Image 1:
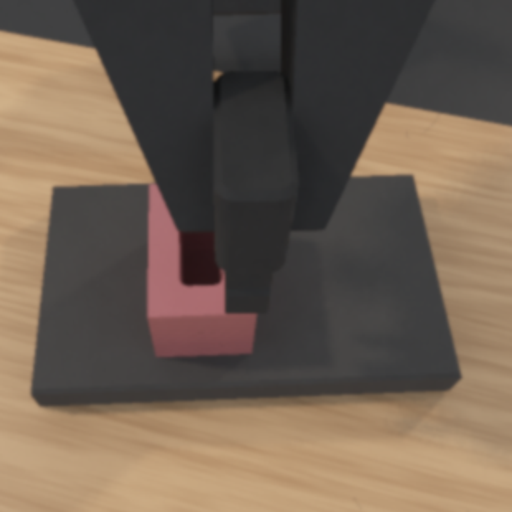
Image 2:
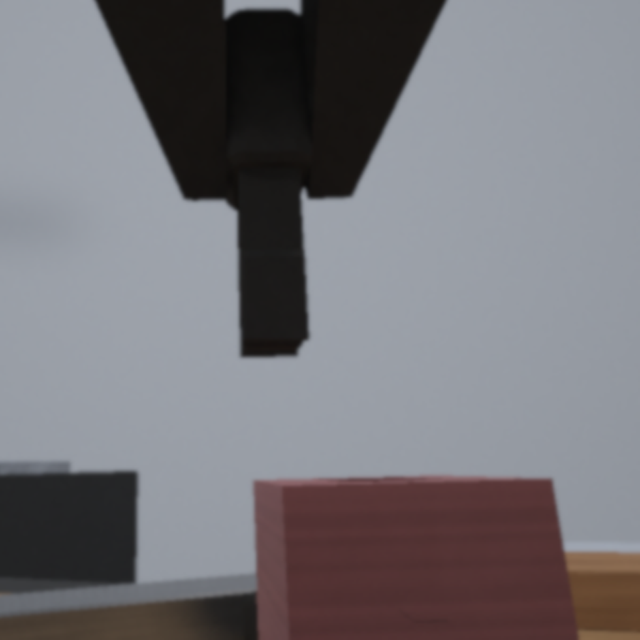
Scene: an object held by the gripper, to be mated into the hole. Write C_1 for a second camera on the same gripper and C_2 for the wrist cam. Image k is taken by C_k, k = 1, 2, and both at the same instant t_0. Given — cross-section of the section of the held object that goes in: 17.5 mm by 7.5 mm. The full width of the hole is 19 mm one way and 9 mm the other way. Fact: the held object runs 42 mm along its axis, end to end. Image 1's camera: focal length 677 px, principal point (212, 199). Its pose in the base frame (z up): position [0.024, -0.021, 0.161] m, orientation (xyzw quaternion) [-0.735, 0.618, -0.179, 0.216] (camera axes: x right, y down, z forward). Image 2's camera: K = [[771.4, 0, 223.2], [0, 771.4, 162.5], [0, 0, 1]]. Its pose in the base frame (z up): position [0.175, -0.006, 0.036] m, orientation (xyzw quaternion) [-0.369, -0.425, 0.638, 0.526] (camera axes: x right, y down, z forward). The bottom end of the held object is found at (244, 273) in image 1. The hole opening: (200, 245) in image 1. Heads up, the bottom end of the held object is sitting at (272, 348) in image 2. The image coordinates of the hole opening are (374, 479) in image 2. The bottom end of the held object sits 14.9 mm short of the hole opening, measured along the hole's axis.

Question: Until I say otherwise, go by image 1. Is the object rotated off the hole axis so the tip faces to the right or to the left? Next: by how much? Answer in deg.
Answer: right, 0.4 degrees
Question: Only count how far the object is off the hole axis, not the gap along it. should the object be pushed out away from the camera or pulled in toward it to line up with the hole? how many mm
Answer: pushed out away from the camera, 14 mm
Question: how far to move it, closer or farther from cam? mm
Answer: farther, 14 mm
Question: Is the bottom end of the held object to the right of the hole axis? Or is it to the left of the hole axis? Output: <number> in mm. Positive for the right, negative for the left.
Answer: 9
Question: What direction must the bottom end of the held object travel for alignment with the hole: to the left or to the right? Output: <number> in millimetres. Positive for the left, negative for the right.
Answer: 9
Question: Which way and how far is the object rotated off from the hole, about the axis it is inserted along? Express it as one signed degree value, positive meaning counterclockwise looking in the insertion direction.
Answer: -2.0°
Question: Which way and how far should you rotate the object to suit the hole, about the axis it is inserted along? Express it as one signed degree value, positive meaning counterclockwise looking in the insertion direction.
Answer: +2.0°
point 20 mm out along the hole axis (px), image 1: (197, 193)
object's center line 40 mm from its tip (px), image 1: (253, 138)
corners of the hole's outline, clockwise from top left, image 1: (178, 207), (219, 206), (223, 285), (179, 286)
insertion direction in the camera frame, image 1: [0.00, 0.54, 0.84]
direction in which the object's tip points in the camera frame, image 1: [0.01, 0.54, 0.84]
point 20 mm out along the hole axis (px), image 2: (356, 280)
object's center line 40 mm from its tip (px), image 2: (261, 61)
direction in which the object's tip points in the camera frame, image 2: [0.02, 0.93, -0.37]
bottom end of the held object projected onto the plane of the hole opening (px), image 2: (278, 479)
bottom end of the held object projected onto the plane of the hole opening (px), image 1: (242, 306)
